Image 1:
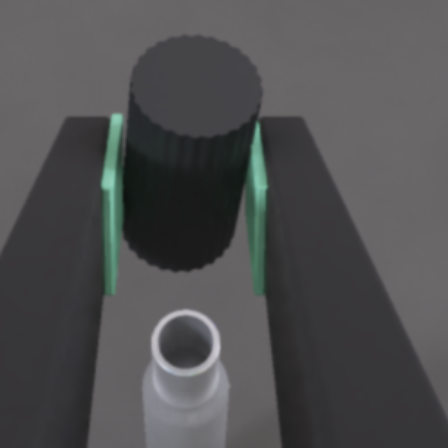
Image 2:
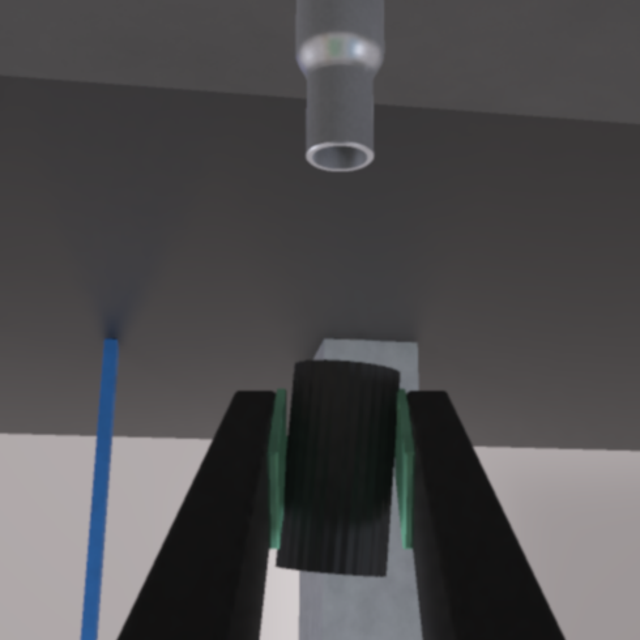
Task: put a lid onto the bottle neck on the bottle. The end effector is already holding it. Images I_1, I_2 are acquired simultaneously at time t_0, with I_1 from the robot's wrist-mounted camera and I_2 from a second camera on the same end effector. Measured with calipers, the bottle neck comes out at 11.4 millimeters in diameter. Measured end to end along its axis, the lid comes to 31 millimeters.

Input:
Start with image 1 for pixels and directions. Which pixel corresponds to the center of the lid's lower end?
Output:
[177, 220]
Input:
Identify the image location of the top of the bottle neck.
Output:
[185, 341]
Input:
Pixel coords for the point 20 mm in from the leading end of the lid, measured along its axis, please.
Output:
[189, 136]
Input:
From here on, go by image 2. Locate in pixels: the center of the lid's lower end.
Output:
[347, 368]
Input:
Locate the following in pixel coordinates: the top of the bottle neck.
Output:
[339, 157]
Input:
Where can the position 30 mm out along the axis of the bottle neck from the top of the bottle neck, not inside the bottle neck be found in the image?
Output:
[339, 331]
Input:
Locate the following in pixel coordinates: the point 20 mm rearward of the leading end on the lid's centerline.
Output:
[336, 498]
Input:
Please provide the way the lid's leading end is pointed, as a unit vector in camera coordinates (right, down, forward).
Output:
[0.08, -0.96, 0.25]
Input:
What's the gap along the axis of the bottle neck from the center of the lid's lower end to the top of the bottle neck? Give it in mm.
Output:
35.2 mm
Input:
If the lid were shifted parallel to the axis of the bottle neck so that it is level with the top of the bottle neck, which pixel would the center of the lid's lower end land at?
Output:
[347, 166]
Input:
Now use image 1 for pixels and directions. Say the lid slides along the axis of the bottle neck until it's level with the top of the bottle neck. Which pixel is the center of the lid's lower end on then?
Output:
[178, 322]
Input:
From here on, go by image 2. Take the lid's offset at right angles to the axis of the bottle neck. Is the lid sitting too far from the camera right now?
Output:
Yes
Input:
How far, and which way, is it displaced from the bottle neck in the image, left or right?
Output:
1.2 mm right
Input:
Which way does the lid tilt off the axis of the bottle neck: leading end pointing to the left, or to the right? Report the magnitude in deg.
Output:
5° right
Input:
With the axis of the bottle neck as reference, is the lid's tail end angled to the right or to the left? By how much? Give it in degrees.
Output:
5° left
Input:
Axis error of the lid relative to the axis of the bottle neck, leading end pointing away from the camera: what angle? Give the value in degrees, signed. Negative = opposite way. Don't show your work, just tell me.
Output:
-5
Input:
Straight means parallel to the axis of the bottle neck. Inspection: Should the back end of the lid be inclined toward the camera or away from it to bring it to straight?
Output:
The back end should be inclined 5° toward the camera.
